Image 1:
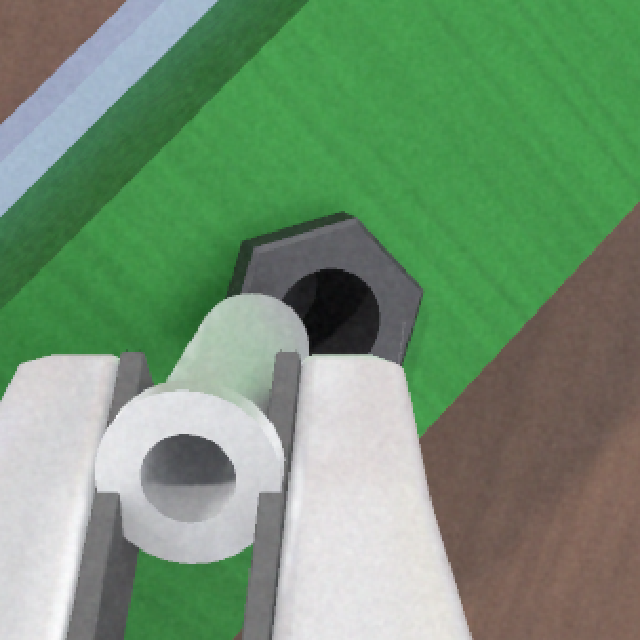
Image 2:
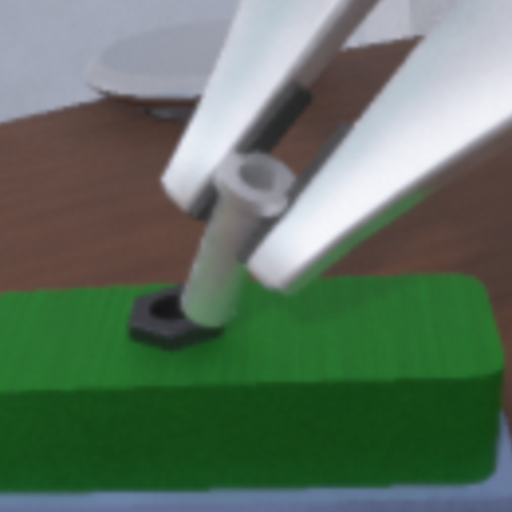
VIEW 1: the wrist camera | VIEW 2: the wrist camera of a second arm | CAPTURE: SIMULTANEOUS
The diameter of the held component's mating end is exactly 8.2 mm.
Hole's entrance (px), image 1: [328, 323]
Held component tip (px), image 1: [253, 346]
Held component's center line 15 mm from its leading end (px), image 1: [219, 415]
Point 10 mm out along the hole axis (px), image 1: [377, 353]
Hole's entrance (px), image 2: [175, 307]
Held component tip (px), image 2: [207, 306]
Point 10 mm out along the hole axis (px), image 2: [168, 249]
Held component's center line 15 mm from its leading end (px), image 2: [235, 235]
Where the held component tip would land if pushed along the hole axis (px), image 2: [208, 317]
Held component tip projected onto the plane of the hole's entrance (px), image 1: [245, 340]
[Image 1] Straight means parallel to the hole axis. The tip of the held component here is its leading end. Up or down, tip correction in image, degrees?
Down 3°
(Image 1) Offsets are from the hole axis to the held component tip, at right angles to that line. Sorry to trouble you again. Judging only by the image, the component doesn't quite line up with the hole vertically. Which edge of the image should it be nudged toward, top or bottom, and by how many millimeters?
Top, 1 mm
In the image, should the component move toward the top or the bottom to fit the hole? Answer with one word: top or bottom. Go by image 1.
top
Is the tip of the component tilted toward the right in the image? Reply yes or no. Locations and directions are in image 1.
yes
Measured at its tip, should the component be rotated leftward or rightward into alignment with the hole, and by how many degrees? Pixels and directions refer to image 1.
Leftward, 27°
